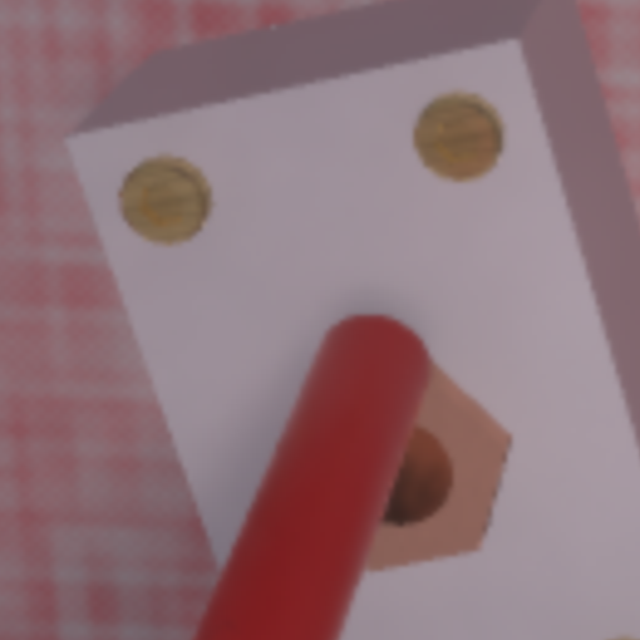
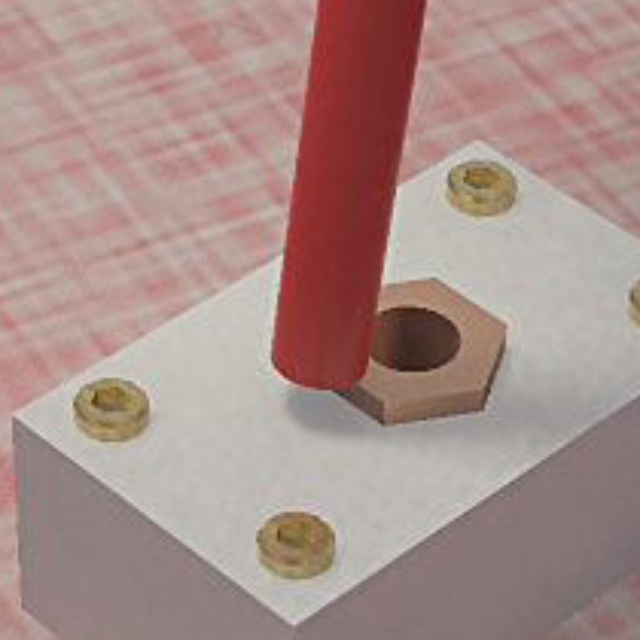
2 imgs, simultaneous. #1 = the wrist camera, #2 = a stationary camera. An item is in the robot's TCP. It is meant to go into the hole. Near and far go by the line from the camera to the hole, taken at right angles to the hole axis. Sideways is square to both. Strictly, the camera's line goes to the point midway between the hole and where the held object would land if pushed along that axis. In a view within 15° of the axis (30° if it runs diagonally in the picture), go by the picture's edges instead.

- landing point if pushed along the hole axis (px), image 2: (318, 377)

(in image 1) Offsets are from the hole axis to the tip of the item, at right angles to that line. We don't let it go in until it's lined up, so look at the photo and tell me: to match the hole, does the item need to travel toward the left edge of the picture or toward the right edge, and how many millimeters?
Toward the right edge, 4.6 mm

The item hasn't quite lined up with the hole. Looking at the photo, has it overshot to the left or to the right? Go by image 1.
It has overshot to the left.
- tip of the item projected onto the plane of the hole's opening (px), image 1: (380, 354)
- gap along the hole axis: 1.8 mm

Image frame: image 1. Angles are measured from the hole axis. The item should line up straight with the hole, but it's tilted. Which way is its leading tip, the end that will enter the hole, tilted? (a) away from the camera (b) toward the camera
b

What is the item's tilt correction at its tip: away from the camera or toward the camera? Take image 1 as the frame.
The tip needs 5.2° away from the camera.
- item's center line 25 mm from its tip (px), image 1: (297, 561)
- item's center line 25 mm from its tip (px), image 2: (360, 79)
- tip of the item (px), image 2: (319, 359)

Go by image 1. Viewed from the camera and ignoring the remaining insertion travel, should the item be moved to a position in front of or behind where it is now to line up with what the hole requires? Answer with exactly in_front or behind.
behind
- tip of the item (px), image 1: (374, 364)

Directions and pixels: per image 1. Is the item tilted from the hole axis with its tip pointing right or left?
left

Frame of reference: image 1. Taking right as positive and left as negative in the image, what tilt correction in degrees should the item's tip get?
3.9°
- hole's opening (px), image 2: (410, 339)
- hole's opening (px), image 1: (394, 472)

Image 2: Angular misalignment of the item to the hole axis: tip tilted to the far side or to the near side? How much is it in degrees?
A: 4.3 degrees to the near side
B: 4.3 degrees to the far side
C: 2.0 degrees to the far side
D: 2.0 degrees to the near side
A

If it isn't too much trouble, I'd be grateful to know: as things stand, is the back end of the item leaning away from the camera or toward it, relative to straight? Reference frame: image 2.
Away
